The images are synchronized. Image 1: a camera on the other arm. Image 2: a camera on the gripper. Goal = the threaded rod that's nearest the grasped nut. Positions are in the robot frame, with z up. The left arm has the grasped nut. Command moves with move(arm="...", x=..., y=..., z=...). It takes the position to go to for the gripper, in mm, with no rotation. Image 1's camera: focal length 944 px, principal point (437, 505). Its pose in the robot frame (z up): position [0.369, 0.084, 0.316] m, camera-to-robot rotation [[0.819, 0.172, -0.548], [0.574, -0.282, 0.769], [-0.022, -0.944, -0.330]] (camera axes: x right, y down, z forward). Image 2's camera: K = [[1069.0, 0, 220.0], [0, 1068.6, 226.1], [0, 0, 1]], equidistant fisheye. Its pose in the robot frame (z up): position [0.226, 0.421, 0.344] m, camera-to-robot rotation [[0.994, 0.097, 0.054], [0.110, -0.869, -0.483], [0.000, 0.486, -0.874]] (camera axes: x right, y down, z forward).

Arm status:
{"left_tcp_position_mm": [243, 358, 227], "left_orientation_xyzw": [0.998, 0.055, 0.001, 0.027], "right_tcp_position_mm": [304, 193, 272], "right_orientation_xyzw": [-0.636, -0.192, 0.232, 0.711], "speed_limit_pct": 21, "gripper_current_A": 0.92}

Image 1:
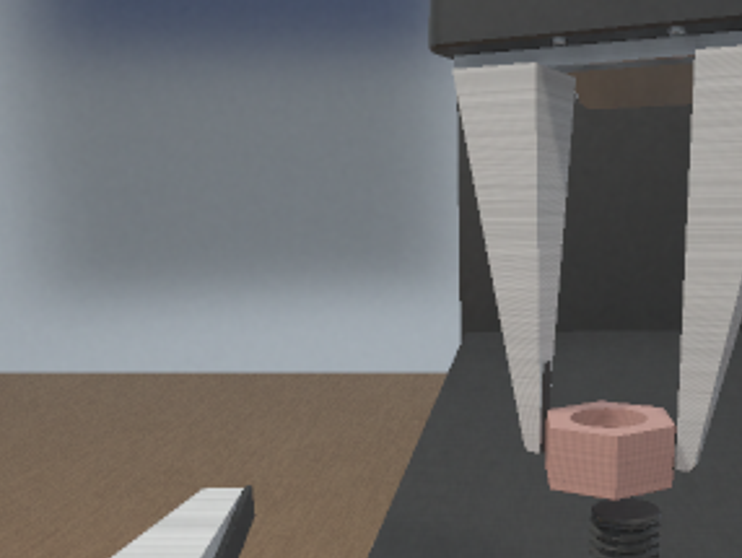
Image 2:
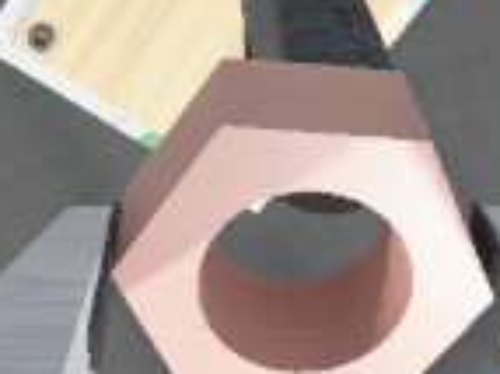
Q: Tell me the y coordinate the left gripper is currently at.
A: 358 mm
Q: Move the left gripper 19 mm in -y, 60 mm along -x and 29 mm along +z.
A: move(arm="left", x=183, y=339, z=256)
